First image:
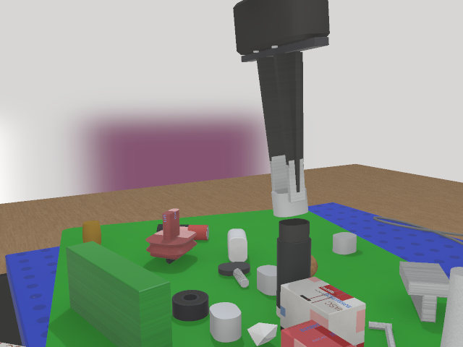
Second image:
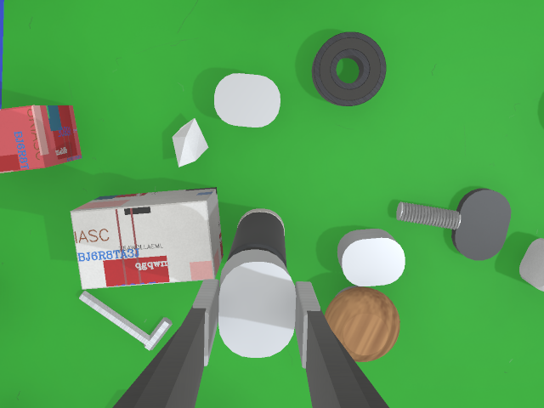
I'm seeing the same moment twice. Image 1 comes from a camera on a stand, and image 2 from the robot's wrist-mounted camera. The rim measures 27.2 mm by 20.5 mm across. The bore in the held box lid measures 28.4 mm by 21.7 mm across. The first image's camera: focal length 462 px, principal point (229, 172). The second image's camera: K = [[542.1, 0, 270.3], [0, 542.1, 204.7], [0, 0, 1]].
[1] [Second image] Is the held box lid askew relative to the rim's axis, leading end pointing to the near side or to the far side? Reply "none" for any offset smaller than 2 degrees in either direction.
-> far side
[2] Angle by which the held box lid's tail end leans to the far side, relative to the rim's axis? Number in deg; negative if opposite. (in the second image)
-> -4.8
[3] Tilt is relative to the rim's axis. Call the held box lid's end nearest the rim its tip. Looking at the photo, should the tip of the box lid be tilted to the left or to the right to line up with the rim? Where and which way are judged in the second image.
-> To the right.
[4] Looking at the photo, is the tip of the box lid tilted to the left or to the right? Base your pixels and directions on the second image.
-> To the left.
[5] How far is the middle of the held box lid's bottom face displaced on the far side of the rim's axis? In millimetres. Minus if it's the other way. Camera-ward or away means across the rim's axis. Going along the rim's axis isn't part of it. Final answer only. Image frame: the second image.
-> -3.4
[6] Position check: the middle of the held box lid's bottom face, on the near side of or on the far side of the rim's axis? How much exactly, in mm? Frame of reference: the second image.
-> 3.4 mm to the near side
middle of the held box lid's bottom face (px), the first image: (290, 213)
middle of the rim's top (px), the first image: (294, 221)
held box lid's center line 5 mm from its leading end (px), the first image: (290, 207)
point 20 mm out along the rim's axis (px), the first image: (294, 199)
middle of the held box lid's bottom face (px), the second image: (254, 292)
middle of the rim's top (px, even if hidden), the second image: (254, 294)
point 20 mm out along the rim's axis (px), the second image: (252, 314)
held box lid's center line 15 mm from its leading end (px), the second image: (256, 305)
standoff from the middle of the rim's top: 8.3 mm
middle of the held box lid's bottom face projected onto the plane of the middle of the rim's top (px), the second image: (255, 285)
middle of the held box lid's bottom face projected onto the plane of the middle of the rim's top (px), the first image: (290, 222)
